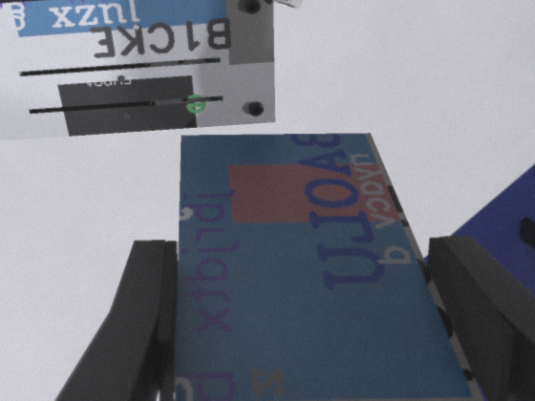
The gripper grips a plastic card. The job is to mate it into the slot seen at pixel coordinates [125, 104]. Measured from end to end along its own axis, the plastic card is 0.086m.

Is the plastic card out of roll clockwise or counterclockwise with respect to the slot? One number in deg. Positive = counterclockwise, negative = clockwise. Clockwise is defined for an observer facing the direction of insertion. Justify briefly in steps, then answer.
Across its tip, its midline runs from [185, 135] to [365, 133]
Matched to the slot, that would run from [186, 140] to [365, 128]
So it's rolled about 4° clockwise
Answer: -4

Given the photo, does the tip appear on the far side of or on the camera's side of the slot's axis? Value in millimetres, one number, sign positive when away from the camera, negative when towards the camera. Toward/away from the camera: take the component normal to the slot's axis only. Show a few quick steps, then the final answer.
Tip at [275, 134], slot at [125, 104]
Gap along the axis ≈ 2.3 mm
Pushed straight in, it lands at [274, 129]
Its miss has a component of 28.7 px away from the camera
Scale that way ≈ 2.88 px/mm
Offset = 28.7 / 2.88 = 10.0 mm
Answer: 10.0

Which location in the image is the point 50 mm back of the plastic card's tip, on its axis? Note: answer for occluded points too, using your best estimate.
[304, 277]

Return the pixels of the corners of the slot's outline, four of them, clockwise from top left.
[31, 109], [220, 96], [220, 100], [32, 113]

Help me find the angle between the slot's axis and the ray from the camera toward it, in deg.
35°

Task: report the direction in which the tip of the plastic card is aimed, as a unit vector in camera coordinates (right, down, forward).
[-0.01, -0.50, 0.87]
